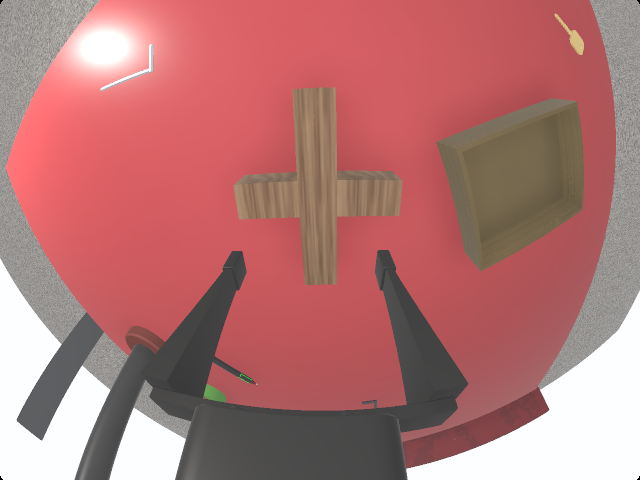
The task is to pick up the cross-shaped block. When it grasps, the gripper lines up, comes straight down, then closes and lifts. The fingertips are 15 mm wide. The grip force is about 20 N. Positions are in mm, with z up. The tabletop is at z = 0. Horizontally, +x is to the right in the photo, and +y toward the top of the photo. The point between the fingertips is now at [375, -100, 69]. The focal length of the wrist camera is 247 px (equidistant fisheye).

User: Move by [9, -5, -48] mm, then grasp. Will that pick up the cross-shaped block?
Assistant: Yes

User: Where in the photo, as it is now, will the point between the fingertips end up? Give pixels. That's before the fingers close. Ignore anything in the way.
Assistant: [322, 235]

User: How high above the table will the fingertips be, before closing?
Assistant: 21 mm

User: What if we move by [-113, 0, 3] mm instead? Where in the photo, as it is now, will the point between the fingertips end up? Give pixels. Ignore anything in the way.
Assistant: [161, 260]
